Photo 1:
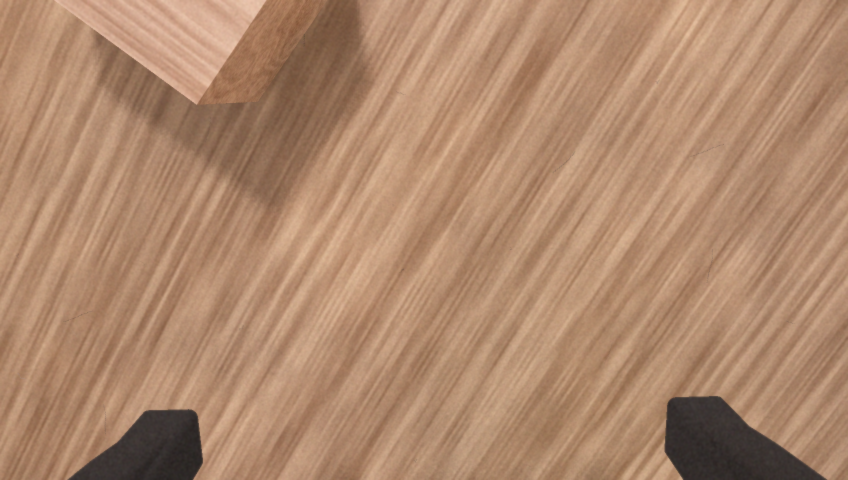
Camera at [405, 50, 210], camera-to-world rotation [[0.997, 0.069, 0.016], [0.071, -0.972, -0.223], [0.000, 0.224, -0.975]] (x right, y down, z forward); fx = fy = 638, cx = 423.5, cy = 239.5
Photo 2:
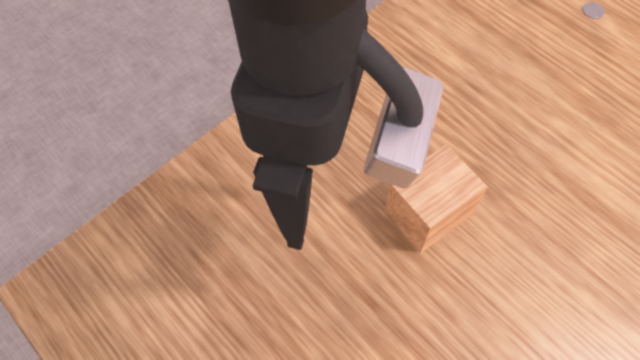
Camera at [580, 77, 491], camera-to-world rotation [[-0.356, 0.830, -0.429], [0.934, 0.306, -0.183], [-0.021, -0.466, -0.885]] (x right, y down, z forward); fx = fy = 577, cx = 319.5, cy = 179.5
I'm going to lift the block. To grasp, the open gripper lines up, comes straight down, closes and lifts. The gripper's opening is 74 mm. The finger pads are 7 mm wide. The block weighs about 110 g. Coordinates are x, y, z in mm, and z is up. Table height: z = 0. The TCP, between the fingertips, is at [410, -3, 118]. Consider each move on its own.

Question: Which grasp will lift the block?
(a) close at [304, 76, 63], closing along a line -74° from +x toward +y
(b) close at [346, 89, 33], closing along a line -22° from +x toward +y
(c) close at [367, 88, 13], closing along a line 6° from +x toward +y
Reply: (b)

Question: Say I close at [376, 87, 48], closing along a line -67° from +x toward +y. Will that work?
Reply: No

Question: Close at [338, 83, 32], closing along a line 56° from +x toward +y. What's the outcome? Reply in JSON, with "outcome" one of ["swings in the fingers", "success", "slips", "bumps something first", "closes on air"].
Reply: {"outcome": "success"}

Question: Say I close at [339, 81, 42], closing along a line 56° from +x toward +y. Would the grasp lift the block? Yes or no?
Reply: Yes

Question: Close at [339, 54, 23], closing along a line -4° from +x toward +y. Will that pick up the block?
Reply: No

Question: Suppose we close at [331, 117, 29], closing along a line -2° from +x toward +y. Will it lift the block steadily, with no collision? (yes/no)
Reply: no

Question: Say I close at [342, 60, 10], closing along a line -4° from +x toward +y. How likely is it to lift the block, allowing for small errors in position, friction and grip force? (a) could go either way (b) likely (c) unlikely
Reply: c
